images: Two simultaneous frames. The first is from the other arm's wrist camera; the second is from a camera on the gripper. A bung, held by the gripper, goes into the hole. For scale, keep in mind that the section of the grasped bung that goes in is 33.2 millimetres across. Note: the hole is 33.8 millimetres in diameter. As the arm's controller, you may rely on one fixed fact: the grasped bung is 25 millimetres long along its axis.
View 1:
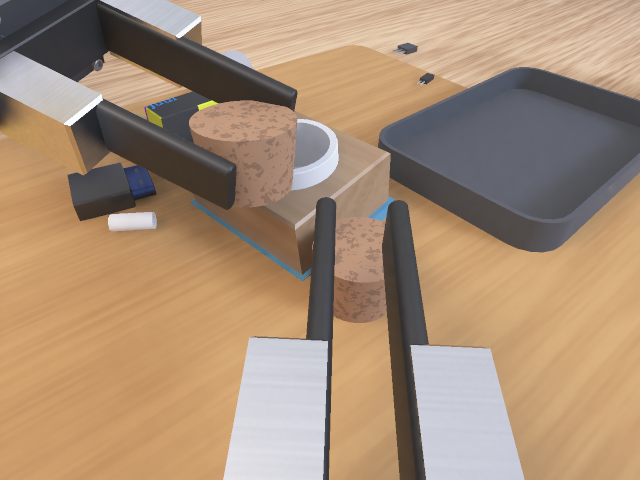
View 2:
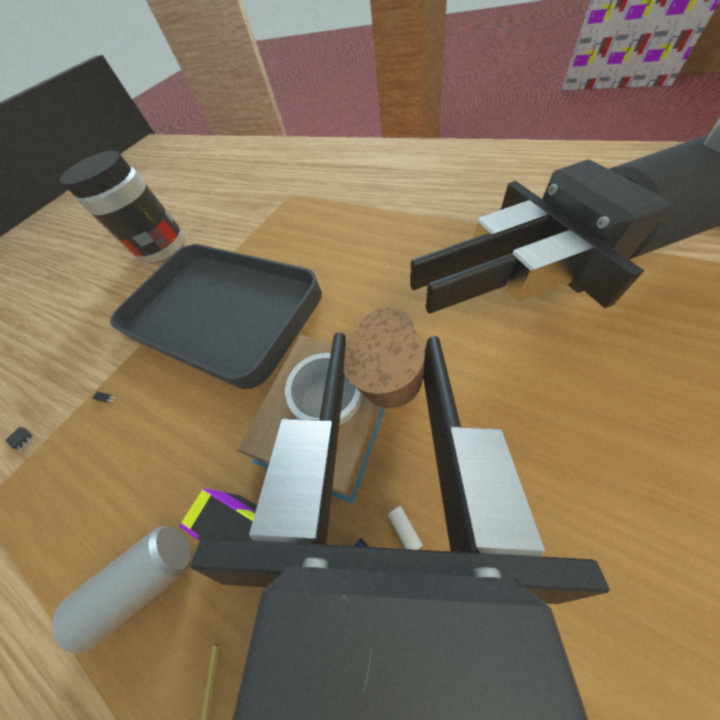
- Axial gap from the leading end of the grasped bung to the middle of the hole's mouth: 0.61 cm
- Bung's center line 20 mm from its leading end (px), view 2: (383, 359)
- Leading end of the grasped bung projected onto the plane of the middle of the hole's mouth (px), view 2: (390, 383)
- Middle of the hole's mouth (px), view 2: (323, 386)
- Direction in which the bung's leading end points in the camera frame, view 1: [-0.01, 0.80, 0.60]
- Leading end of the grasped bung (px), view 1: (249, 184)
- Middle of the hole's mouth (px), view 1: (289, 144)
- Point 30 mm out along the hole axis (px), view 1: (280, 76)
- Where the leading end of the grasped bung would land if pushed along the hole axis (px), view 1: (252, 197)
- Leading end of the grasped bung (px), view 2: (390, 378)
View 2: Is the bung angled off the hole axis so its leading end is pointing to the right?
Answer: Yes
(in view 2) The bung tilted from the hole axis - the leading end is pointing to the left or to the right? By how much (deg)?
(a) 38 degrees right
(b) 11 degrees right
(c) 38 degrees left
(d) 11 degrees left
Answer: b
